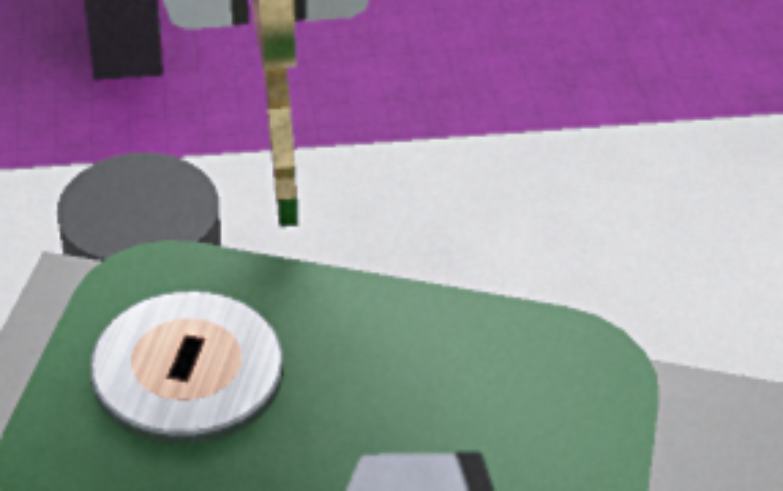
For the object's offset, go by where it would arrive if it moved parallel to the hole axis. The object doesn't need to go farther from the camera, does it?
No, it doesn't.
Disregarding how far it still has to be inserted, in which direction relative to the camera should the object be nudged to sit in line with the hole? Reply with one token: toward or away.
toward
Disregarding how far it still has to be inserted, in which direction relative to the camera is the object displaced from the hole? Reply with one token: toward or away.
away
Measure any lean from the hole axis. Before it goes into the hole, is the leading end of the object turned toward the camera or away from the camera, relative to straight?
toward
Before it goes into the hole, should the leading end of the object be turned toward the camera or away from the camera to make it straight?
away
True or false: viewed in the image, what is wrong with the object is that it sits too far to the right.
True
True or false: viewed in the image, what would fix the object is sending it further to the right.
False
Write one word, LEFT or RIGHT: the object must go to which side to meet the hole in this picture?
LEFT
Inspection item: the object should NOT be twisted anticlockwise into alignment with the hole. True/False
True
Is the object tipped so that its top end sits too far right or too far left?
left
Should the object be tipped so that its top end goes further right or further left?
right
